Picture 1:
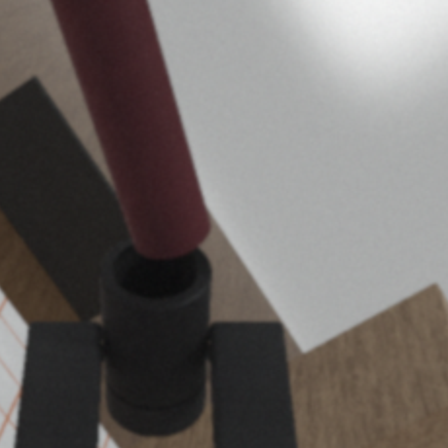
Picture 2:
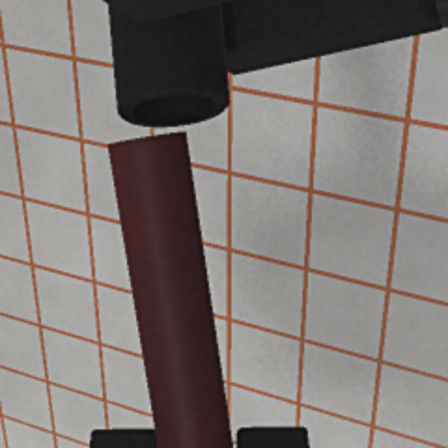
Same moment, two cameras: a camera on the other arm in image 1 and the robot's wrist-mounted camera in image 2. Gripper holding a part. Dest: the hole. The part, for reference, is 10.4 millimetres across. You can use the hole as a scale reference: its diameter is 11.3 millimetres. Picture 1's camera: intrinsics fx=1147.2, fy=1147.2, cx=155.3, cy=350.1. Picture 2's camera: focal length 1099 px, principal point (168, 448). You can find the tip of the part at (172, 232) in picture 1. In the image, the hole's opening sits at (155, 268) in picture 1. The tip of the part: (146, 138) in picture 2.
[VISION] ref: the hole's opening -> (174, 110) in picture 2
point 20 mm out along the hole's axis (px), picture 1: (155, 143)
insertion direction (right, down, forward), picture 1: [0.00, 0.68, 0.73]
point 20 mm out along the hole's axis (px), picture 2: (187, 263)
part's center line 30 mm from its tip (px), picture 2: (182, 363)
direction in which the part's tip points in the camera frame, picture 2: [-0.16, -0.96, -0.24]
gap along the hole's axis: 3.3 mm
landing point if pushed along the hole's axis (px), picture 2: (144, 112)
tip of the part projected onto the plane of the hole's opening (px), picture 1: (171, 251)
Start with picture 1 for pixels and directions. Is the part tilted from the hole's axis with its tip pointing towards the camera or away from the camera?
towards
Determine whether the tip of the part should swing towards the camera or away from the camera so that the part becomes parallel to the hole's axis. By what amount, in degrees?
away, 4°
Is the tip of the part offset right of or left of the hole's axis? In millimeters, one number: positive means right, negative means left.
2.1
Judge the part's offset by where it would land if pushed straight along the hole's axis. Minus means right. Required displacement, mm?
2.1 mm
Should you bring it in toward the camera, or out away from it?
In toward the camera
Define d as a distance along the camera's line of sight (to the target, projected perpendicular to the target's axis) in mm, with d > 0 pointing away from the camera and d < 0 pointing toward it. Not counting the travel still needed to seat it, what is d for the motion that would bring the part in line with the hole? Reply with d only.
-3.2
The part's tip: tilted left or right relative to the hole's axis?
right
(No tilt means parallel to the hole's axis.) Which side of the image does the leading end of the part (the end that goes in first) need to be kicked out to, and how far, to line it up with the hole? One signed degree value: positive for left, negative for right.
15°
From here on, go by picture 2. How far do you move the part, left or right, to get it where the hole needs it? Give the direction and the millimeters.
3.9 mm right
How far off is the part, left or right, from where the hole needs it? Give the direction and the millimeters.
3.9 mm left
